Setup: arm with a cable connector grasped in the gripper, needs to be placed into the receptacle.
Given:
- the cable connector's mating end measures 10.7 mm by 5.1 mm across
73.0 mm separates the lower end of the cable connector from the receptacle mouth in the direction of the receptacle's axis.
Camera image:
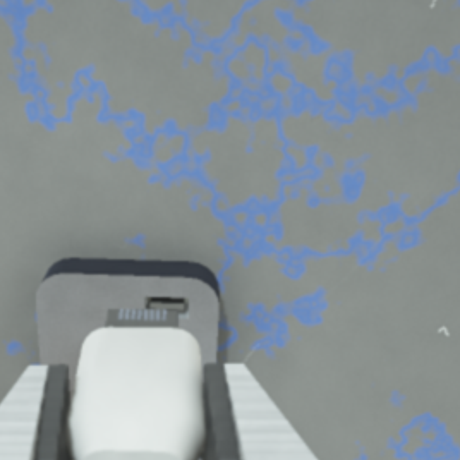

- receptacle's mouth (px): [166, 307]
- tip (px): [143, 323]
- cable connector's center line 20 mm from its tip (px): [138, 391]
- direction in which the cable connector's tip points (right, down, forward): [0.06, -0.50, 0.86]
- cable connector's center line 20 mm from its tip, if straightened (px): [129, 391]
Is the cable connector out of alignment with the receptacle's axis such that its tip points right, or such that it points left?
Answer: left
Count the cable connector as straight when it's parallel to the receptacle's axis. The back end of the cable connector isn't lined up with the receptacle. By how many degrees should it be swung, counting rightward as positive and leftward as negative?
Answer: -3°
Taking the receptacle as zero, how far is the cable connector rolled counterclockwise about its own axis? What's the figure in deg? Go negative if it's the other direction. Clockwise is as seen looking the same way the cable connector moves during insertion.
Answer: 0
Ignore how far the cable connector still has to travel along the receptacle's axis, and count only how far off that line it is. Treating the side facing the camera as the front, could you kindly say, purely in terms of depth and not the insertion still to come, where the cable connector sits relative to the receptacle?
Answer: In front of it
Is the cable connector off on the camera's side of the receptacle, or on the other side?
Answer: the camera's side
